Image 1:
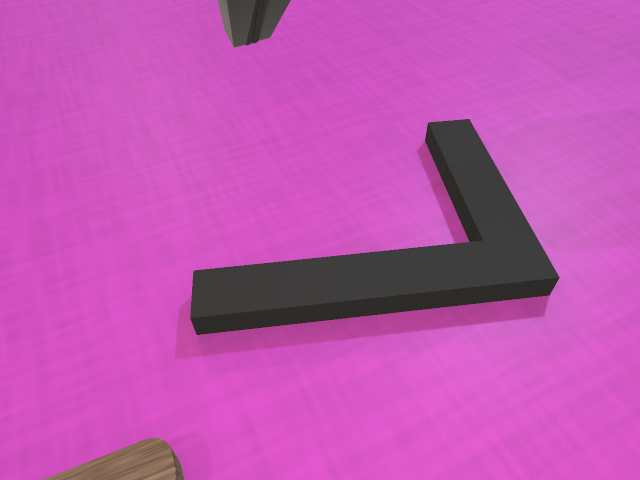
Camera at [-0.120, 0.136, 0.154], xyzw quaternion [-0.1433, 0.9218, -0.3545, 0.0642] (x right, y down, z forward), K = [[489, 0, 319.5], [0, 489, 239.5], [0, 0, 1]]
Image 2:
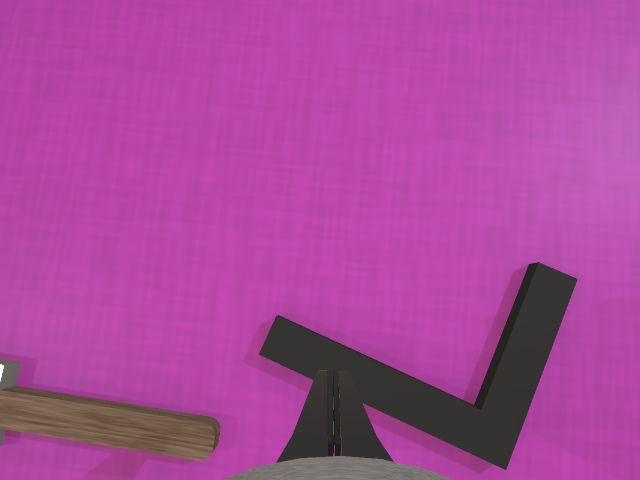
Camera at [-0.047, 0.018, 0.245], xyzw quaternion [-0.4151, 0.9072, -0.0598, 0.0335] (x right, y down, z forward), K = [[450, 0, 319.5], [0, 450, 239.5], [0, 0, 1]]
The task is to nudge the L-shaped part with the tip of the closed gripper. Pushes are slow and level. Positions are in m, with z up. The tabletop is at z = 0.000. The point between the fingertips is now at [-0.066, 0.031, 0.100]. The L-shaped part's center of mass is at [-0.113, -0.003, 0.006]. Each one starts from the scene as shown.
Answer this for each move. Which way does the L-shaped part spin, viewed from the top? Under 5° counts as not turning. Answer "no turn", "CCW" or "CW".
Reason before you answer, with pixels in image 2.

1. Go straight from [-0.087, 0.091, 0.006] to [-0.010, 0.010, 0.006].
Center of mass: [439, 371]
Path: [267, 457] to [292, 238]
Looking along the push, its line passes 0.083 m left of the center of mass.
Pushing on the left turns it clockwise.
Answer: CW

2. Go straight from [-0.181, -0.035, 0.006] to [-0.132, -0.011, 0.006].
Center of mass: [439, 371]
Path: [578, 436] to [477, 390]
Looking along the push, its line passes 0.001 m left of the center of mass.
That leaves almost no lever to turn it.
Answer: no turn

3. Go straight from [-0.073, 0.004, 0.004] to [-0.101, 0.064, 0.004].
Center of mass: [439, 371]
Path: [377, 320] to [325, 440]
Looking along the push, its line passes 0.039 m right of the center of mass.
Pushing on the right turns it counterclockwise.
Answer: CCW
